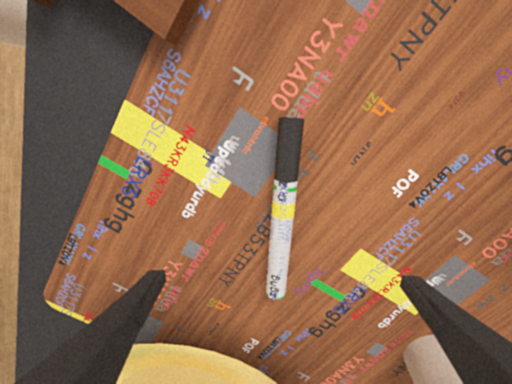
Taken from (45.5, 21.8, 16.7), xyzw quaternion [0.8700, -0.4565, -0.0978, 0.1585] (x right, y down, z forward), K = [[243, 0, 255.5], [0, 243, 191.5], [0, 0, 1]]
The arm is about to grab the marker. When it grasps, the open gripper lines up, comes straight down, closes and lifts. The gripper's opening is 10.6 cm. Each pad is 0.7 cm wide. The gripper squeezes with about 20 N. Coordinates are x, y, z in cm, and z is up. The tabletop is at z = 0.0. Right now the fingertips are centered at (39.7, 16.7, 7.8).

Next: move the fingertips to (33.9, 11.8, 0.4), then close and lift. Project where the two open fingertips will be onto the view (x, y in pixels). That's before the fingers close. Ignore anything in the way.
(219, 286) and (343, 289)

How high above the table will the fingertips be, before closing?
0.4 cm

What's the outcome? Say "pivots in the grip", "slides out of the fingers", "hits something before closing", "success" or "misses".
success
